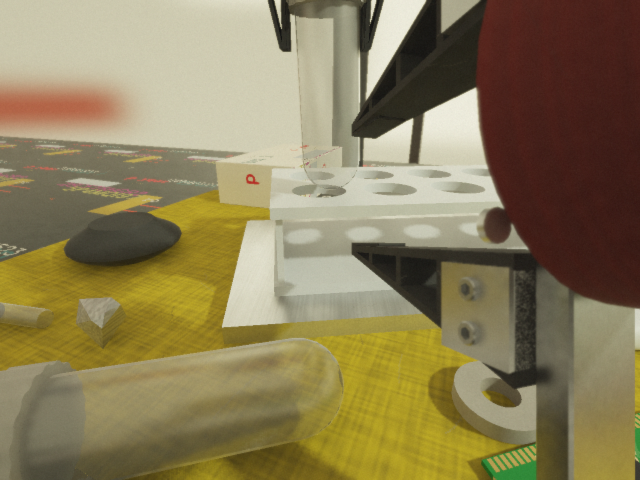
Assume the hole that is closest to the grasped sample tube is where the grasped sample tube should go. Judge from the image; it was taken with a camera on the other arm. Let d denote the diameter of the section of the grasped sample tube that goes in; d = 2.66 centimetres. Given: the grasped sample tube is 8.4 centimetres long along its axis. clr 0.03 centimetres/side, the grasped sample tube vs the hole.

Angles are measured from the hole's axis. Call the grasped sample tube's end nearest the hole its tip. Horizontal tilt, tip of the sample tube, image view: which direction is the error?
Right
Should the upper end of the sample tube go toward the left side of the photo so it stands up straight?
No
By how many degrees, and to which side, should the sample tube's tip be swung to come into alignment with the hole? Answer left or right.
2.3 degrees, left
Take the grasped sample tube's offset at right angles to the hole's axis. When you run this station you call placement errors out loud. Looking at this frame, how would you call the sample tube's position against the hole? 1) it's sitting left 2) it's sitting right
2
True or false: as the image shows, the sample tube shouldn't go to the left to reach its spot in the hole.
False
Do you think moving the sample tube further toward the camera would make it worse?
Yes
